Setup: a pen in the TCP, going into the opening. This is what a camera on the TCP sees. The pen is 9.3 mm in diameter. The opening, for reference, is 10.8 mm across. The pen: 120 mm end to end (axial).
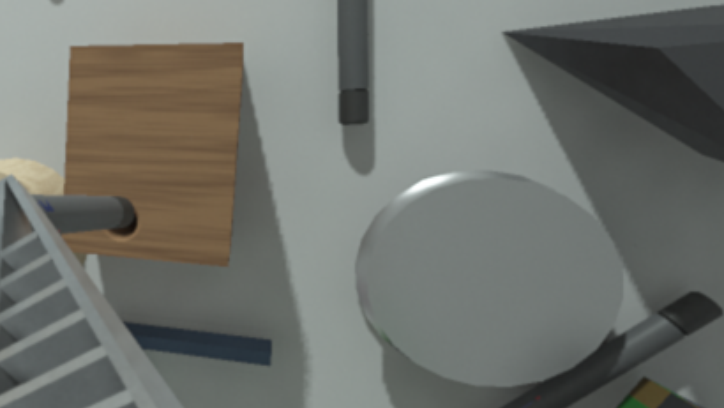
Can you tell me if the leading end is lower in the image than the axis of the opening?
No
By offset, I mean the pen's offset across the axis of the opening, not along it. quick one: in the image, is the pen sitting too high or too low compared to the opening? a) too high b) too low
a
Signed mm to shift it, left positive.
3 mm
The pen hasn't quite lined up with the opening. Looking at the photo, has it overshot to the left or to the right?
It has overshot to the right.
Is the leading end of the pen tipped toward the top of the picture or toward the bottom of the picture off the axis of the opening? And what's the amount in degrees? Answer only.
Down, 5°
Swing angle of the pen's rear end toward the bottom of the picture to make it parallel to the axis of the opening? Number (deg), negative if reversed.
5
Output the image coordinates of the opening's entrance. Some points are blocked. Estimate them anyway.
[120, 222]
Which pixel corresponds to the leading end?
[120, 212]
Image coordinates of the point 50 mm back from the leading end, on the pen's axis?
[51, 215]
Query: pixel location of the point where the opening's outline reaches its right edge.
[137, 222]
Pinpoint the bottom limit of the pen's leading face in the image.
[119, 224]
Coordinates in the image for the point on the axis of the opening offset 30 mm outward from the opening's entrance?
[102, 234]
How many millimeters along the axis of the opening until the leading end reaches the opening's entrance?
Can't tell exactly when looking along the axis: probably 12 to 36 mm. A look from the side would help.
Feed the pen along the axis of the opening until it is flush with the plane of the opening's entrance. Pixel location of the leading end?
[130, 205]
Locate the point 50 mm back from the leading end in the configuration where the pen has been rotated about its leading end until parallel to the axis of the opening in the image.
[82, 234]
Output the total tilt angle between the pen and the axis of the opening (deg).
10°
